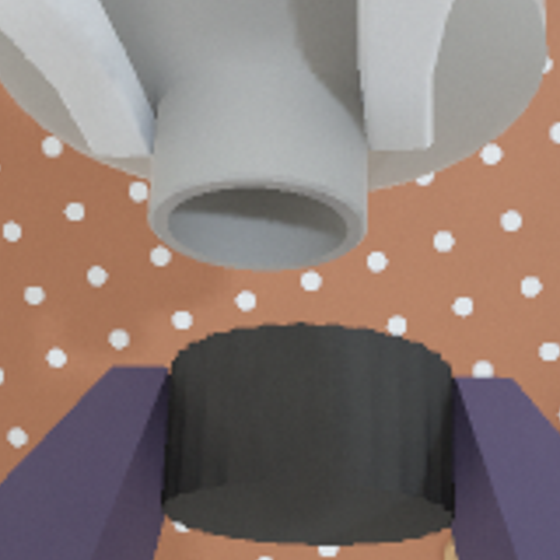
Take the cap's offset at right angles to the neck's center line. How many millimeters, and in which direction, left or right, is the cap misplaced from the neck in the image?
7 mm, right

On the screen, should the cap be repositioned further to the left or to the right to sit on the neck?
It should be repositioned further to the left.

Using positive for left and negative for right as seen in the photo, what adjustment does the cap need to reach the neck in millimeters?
+7 mm
